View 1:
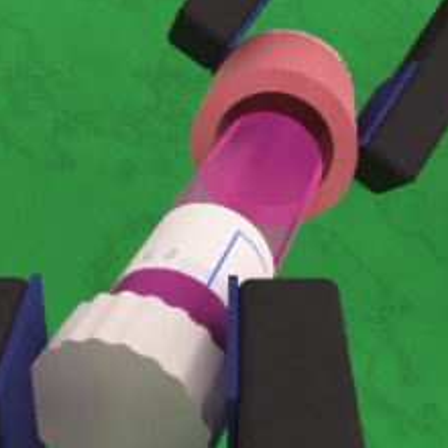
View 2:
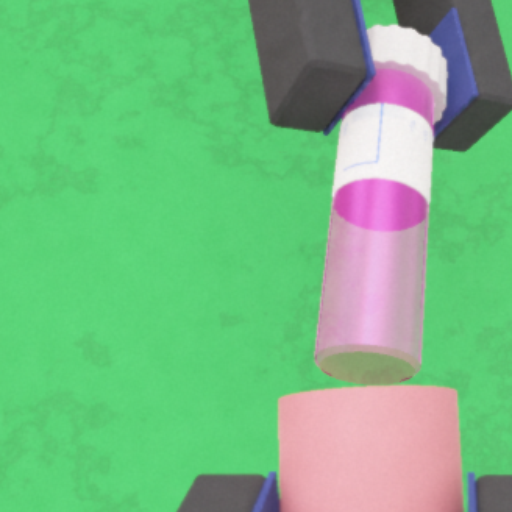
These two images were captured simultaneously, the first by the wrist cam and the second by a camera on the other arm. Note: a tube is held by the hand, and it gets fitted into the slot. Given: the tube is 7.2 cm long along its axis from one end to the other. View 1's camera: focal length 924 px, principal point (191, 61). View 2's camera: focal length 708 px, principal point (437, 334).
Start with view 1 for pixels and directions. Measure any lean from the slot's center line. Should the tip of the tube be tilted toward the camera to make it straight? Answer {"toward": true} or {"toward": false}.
{"toward": false}
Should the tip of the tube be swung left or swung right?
It should be swung left.
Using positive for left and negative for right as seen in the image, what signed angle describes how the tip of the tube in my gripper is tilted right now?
-10°
